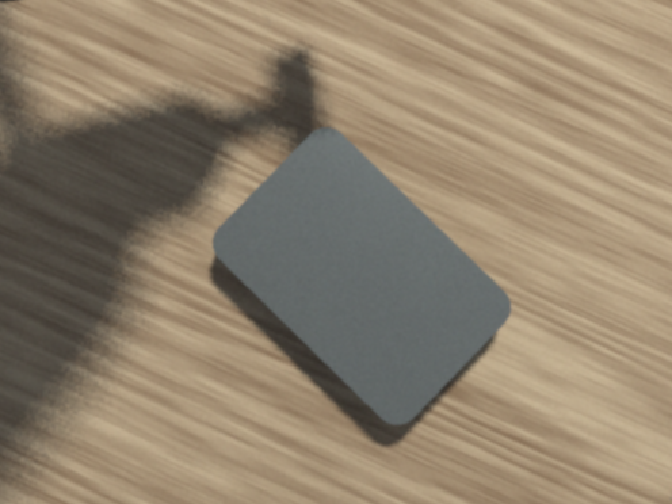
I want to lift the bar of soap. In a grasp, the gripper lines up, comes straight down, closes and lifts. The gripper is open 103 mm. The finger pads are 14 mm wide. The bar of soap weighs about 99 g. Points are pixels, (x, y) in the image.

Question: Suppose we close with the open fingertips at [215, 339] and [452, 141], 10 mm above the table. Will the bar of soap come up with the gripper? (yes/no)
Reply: yes
